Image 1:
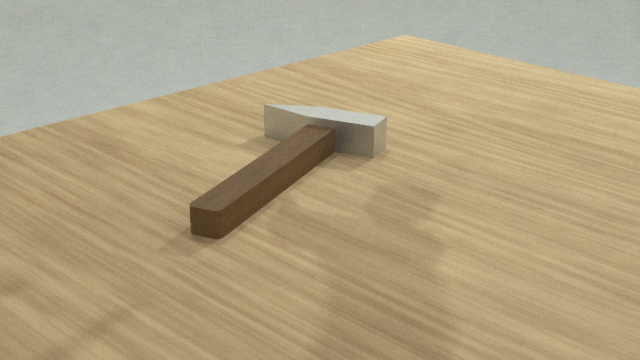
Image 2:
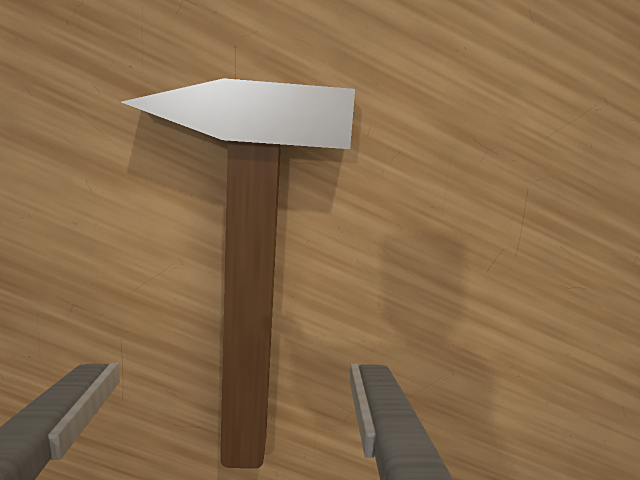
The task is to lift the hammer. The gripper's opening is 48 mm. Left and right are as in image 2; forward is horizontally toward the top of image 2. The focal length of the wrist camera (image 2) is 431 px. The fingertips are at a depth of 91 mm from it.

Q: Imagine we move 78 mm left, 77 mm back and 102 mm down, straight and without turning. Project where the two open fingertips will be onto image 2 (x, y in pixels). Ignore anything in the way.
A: [56, 411] and [160, 410]

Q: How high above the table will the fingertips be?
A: 29 mm

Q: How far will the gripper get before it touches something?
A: All the way

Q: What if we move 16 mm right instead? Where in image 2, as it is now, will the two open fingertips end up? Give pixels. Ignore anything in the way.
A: [198, 370] and [425, 370]

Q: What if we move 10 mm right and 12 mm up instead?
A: [150, 405] and [412, 405]

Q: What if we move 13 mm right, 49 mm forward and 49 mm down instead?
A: [217, 133] and [378, 138]
